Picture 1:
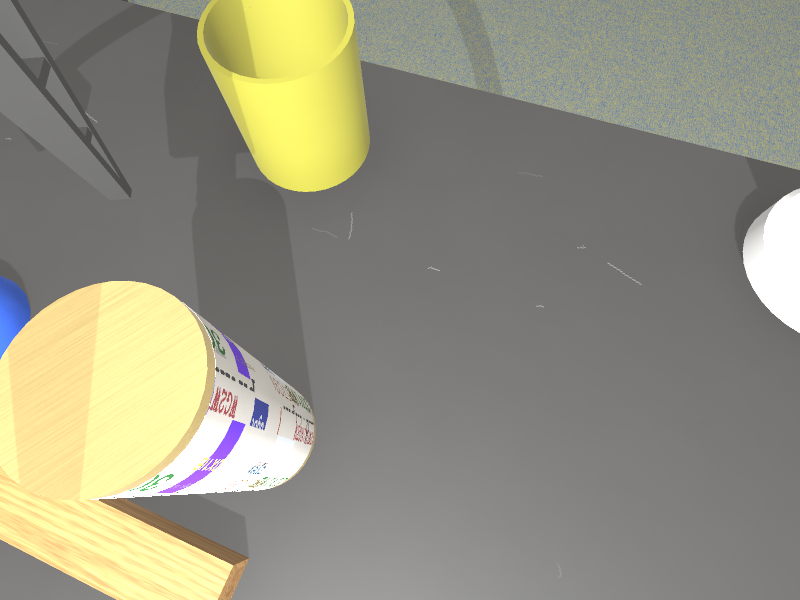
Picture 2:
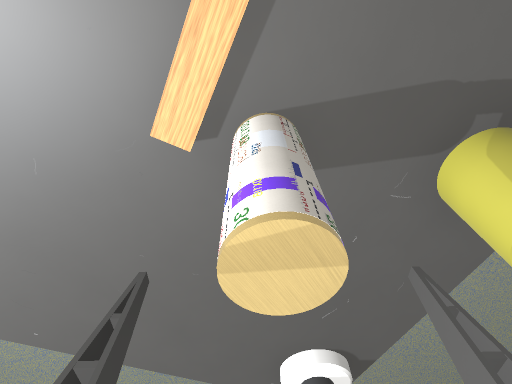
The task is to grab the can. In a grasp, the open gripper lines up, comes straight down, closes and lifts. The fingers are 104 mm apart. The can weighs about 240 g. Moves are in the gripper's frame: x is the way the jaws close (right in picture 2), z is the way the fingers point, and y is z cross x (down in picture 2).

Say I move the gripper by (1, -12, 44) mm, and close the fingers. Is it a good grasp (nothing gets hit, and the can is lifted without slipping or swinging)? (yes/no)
yes

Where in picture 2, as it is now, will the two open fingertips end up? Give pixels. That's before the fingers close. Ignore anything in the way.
(170, 193) and (378, 190)
